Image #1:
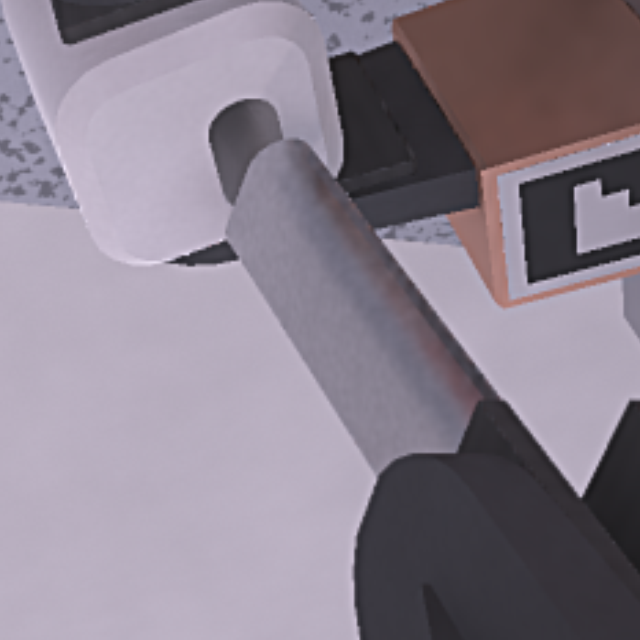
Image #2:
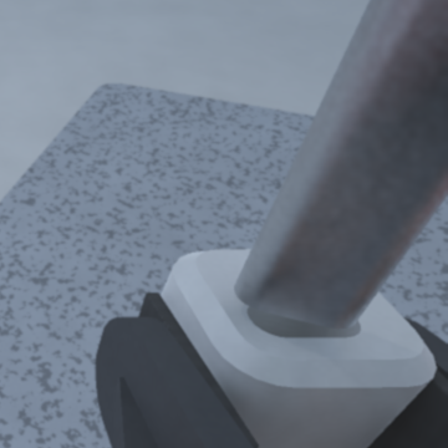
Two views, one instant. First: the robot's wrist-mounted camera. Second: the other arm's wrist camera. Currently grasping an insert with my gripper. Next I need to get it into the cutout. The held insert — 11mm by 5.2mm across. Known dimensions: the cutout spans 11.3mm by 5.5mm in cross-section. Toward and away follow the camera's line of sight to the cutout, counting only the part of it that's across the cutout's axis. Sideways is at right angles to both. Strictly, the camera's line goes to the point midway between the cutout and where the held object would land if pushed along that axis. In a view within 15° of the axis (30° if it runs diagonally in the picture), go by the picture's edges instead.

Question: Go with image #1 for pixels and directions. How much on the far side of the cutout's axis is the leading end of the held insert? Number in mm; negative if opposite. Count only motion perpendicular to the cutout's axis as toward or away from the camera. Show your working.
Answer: Image #1: tip at [268, 194], cutout at [250, 155]
Image #2: tip at [293, 301], cutout at [303, 318]
Let g be the gap along the axis, d the offset away from image #1's camera, and s the offset to the right in image #1
s ≈ -0.4 mm
In image #1 it looks 3.5 mm out along the axis: 0.65 g + 0.76 d = 3.5
In image #2 it looks 1.2 mm out along the axis: 0.8 g - 0.5 d - 0.31 s = 1.2
Solving: g = 2.8 mm, d = 2.3 mm
=> 2.3
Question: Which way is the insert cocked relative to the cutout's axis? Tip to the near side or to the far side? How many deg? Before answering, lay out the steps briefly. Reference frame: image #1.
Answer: Tip at [268, 194]
20 mm back along its center line: [391, 373]
If it were straight, that would be at [371, 364]
The difference has a component of 17.7 px to the far side
At about 9.56 px/mm, that's 17.7 / 9.56 = 1.9 mm
Its back end leans asin(1.9 / 20) = 5° that way, so its tip points to the near side
=> Near side, 5 degrees
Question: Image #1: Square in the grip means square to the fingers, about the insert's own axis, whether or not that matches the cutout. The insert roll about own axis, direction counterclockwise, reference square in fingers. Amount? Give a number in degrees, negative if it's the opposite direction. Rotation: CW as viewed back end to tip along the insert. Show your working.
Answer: Across its tip, its midline runs from [237, 196] to [298, 193]
Square in the fingers, that would run from [237, 197] to [299, 192]
So it's rolled about 2° clockwise
=> -2
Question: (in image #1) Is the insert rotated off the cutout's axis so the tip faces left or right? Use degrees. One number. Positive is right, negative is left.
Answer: -2
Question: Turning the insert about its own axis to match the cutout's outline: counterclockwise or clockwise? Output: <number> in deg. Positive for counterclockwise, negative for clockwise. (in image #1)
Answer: 27
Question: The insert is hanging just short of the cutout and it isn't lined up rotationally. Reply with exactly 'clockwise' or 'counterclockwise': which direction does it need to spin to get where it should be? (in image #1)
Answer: counterclockwise
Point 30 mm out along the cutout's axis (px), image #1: [412, 419]
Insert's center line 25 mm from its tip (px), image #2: [422, 81]
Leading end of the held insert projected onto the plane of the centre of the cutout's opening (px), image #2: [282, 319]
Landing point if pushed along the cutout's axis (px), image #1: [256, 175]
